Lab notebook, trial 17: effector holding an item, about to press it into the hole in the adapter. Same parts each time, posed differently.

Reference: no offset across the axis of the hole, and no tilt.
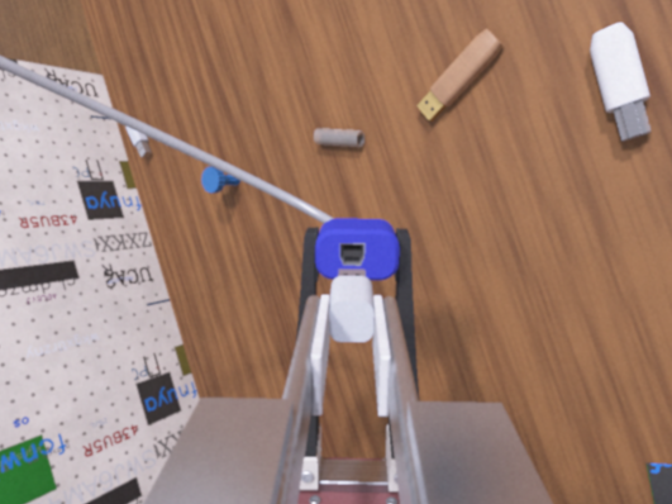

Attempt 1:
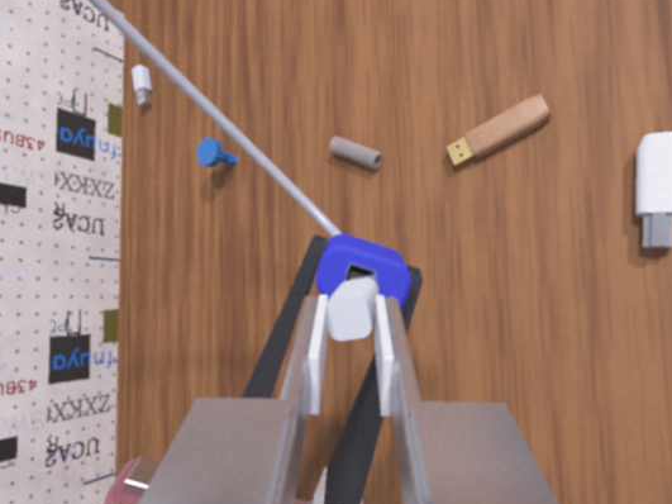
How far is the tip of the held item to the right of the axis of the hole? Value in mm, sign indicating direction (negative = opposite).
1.9
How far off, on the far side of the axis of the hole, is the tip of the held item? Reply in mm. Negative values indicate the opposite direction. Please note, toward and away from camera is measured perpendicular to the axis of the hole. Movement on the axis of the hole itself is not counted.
0.8
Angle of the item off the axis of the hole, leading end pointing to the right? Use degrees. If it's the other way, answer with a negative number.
10
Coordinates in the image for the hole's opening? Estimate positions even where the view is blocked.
(358, 278)

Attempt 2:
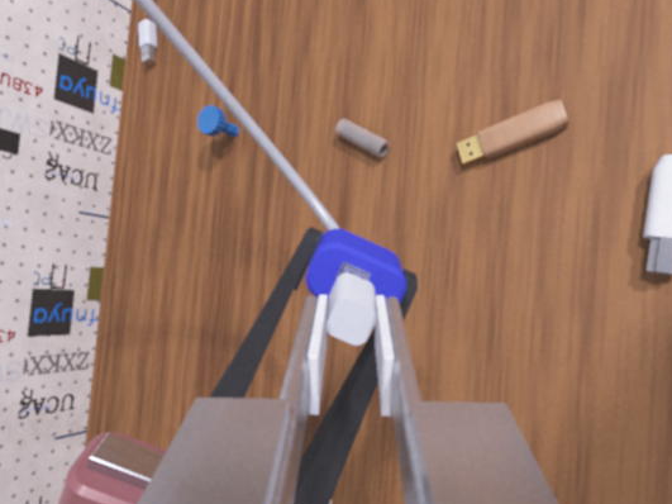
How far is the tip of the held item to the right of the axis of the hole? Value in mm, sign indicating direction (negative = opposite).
0.1
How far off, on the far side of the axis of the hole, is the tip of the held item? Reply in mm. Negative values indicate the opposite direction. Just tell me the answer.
0.1
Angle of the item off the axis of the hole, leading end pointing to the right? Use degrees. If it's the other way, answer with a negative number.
0
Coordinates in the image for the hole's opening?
(351, 280)
